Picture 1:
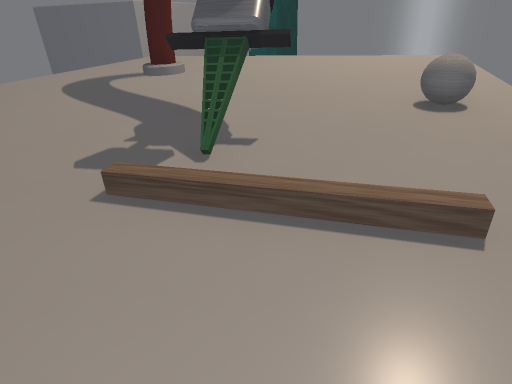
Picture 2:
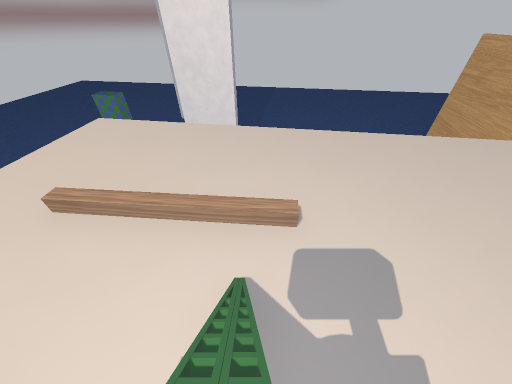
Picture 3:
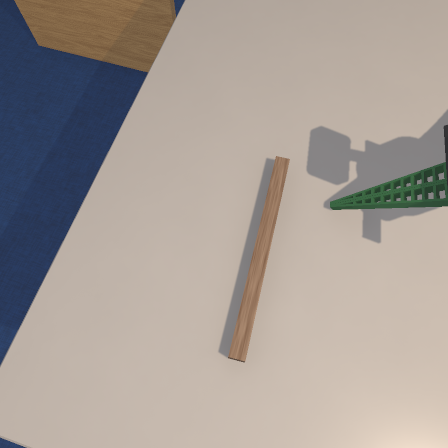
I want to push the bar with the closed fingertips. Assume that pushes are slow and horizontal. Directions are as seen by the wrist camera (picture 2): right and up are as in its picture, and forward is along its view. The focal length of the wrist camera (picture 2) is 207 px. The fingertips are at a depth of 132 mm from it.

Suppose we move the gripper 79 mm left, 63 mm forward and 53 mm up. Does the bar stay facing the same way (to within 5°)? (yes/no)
yes
